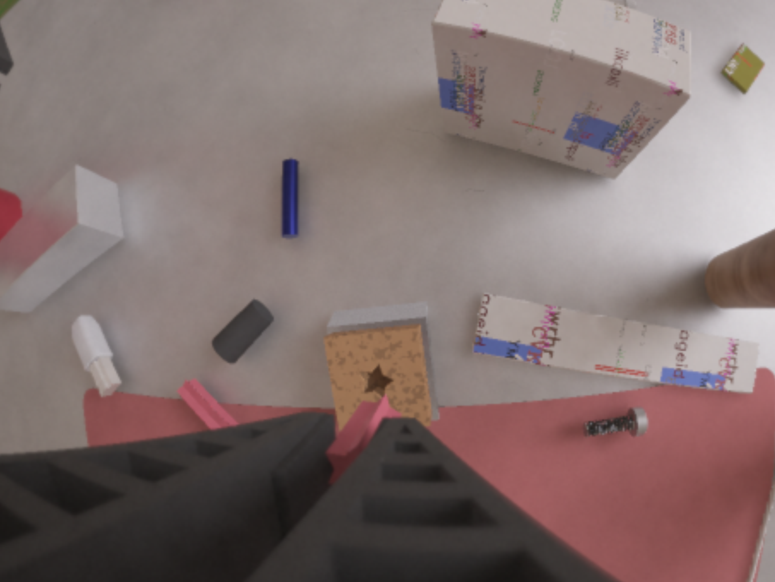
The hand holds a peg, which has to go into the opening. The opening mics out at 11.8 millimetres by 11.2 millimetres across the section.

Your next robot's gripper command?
Twist the peg 6.6° counterclockwise, as seen from its rear end. Move the peg 7 mm left. Then guide it straight in.
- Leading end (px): [380, 413]
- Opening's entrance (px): [375, 382]
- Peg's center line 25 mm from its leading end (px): [360, 451]
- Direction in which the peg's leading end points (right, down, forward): [-0.02, 0.02, 1.00]
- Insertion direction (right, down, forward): [0.00, 0.00, 1.00]
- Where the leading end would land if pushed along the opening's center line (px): [396, 383]
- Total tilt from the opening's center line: 1.5°
